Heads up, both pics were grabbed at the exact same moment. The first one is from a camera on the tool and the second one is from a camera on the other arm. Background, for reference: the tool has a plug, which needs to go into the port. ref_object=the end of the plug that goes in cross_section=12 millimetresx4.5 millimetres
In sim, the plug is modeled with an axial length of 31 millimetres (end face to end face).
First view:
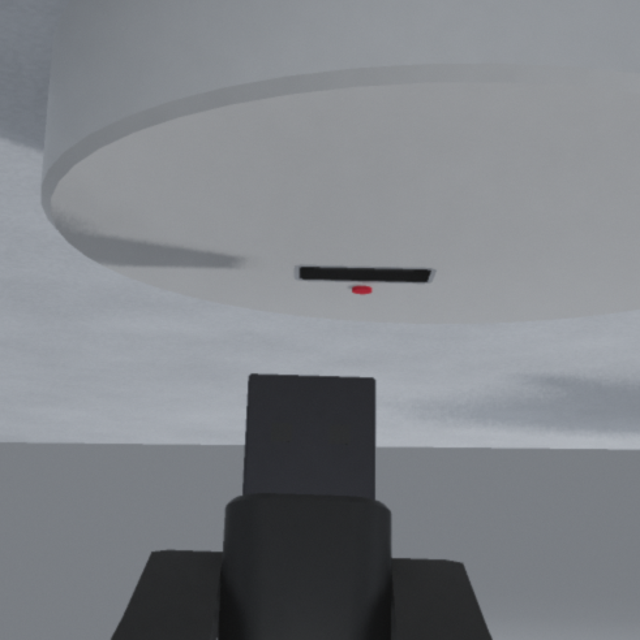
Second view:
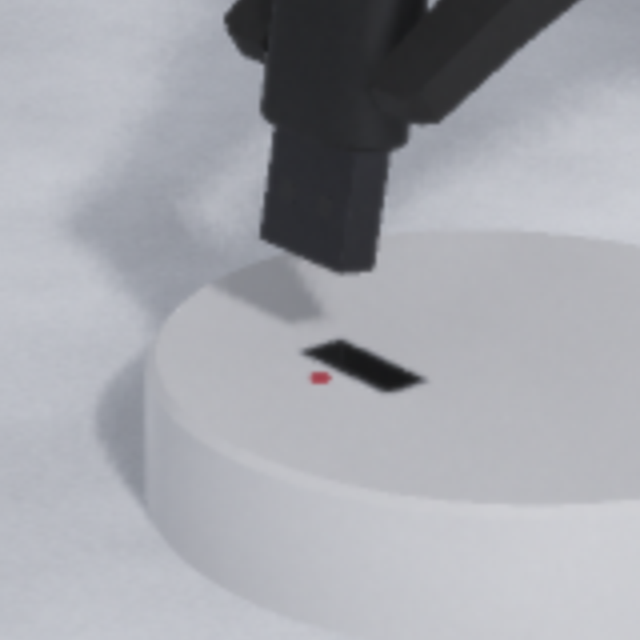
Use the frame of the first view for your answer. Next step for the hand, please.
Swing the plug's tail end 9° away from the camera, pivoting on its leading end. Move the plug 4.8 mm right and 2.0 mm towards the camera. Then guide it straight in.
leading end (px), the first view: [312, 382]
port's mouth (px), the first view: [364, 274]
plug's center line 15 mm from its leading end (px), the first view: [307, 539]
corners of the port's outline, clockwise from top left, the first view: [299, 265], [432, 269], [427, 282], [299, 279]
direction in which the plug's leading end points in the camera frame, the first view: [0.04, -0.91, 0.41]
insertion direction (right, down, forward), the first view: [0.03, -0.96, 0.26]
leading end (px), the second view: [315, 255]
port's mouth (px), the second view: [363, 366]
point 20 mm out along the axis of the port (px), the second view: [368, 166]
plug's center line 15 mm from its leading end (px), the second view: [337, 100]
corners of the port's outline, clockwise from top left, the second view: [300, 352], [340, 339], [426, 380], [386, 393]
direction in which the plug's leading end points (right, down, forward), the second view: [-0.15, 0.96, 0.25]
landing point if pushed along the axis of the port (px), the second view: [313, 355]
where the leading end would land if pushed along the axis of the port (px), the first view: [314, 278]
